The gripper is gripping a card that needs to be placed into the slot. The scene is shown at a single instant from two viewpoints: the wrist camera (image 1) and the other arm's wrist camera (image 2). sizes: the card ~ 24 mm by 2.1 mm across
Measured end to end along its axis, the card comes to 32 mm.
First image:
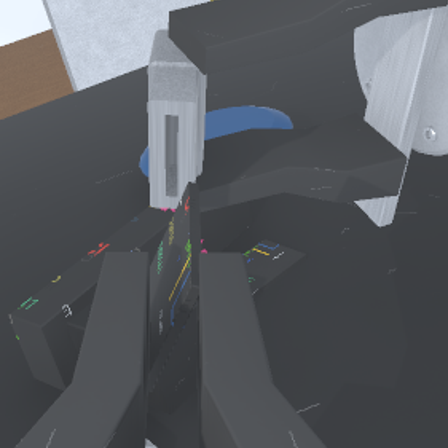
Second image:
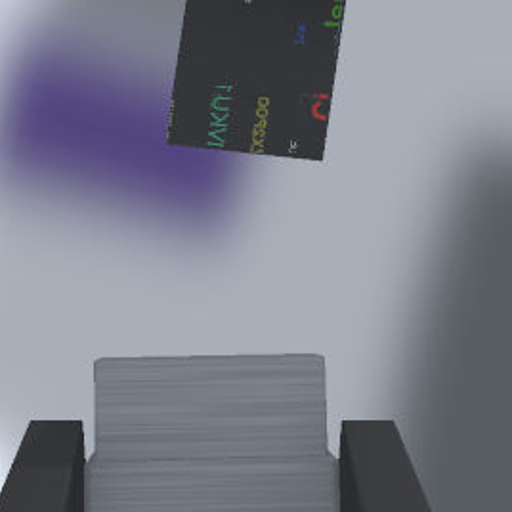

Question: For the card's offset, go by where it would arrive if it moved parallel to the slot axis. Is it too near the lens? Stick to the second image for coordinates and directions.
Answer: Yes
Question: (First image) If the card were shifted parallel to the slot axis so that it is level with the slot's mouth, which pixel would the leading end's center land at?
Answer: (182, 140)
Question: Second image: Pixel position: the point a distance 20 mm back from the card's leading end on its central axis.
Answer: (261, 18)
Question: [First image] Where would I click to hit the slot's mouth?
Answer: (171, 157)
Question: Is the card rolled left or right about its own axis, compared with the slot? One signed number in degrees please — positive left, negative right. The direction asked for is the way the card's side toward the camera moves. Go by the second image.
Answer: 20
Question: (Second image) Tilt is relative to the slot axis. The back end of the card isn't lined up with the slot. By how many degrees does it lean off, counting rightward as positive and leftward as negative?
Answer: +10°
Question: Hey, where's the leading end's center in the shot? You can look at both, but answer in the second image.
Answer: (242, 151)
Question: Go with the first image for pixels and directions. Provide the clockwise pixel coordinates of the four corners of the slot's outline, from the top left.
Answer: (165, 114), (178, 115), (177, 196), (165, 196)
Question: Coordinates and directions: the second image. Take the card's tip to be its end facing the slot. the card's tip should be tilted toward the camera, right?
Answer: yes
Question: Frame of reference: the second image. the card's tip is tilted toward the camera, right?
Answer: no
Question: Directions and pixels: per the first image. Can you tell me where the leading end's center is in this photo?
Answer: (172, 229)
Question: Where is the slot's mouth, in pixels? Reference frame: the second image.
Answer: (208, 357)
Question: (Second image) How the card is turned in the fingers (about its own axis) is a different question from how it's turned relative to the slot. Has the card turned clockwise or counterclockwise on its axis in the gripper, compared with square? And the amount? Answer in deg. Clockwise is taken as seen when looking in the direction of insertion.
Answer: clockwise, 20°
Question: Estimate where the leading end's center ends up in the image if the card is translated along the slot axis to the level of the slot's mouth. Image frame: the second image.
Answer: (246, 357)
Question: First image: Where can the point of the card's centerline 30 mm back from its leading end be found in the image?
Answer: (170, 332)
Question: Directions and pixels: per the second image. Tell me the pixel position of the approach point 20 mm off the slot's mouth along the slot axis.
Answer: (206, 222)
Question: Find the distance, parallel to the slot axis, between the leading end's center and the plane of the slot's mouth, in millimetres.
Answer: 30.2 mm
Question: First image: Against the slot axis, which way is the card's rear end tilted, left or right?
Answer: right
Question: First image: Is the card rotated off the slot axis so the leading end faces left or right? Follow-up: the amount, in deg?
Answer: left, 3°
